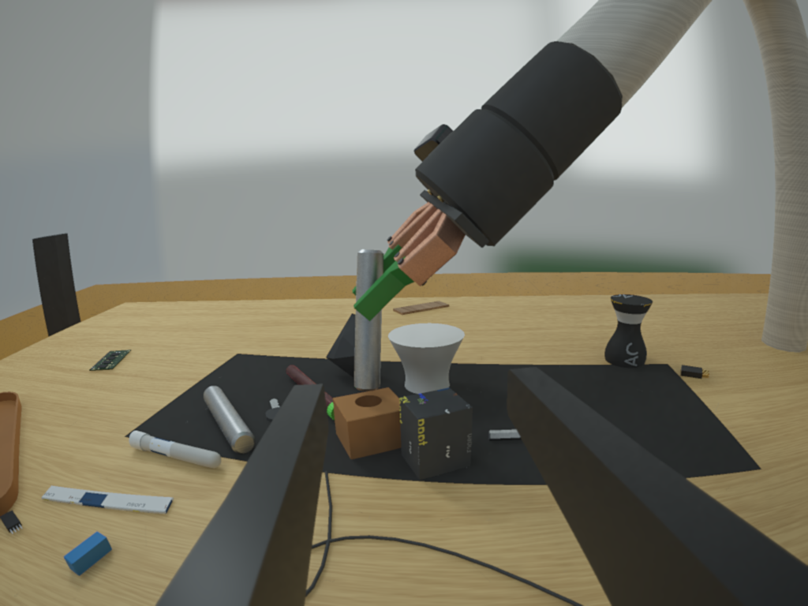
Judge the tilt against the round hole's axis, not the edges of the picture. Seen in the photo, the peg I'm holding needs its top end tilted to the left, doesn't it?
Yes

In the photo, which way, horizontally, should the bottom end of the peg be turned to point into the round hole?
Right

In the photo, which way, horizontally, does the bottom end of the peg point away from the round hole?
Left

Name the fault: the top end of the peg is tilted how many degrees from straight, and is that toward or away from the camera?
10 degrees away from the camera

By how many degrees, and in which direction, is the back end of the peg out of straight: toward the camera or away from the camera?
10°, away from the camera

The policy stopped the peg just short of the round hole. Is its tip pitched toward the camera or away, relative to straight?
Its tip is pitched toward the camera.

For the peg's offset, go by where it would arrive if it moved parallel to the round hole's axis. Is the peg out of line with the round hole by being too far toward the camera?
No

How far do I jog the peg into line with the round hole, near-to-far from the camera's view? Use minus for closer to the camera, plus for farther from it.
-5.1 mm
